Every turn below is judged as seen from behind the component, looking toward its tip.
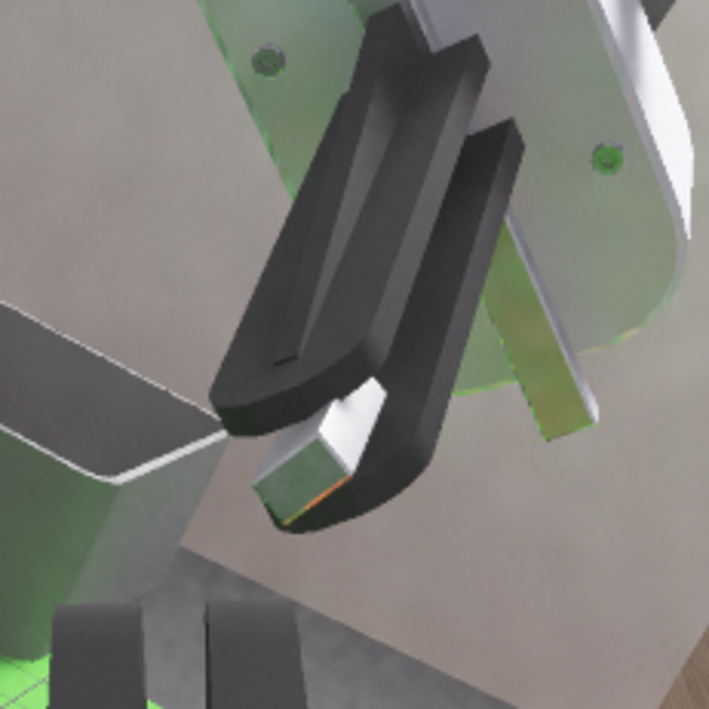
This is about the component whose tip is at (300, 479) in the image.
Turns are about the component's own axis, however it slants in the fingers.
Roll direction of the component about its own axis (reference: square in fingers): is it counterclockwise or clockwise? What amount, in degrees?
15 deg clockwise
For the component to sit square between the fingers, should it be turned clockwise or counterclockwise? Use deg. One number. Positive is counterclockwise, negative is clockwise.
+15
